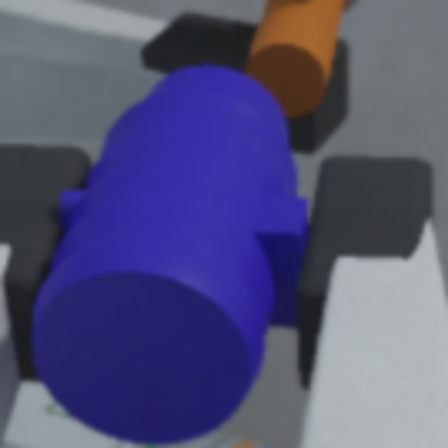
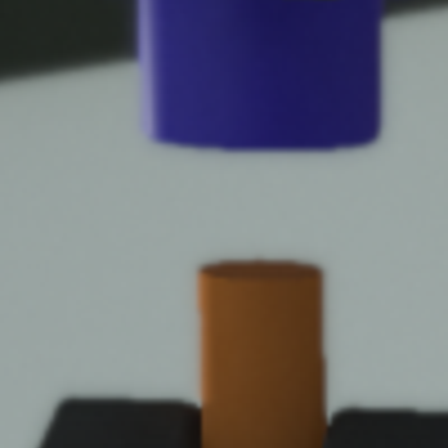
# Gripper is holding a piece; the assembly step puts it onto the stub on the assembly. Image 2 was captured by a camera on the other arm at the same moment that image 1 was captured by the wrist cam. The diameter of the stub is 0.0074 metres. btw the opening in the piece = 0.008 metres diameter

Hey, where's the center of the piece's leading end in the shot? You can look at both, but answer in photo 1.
(213, 132)

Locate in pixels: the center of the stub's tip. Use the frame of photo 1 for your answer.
(285, 80)

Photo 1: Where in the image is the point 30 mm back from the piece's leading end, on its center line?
(150, 334)

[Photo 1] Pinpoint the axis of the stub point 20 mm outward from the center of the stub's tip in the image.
(256, 192)

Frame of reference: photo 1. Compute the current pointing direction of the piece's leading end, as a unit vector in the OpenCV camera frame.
[0.03, -0.57, 0.82]

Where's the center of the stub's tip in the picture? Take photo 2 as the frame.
(261, 269)

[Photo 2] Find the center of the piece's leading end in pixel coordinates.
(262, 139)

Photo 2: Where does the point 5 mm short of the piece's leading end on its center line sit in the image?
(261, 45)

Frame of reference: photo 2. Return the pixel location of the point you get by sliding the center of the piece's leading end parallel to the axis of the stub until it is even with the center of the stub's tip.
(265, 286)

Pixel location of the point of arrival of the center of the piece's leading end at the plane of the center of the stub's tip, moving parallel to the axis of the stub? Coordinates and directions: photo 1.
(227, 89)

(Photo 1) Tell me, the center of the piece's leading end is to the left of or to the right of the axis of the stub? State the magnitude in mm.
Left, 4.8 mm

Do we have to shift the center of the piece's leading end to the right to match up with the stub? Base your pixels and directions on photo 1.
Yes

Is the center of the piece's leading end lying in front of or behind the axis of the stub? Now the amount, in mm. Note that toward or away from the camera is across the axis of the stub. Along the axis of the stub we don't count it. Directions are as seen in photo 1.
Behind, 2.6 mm
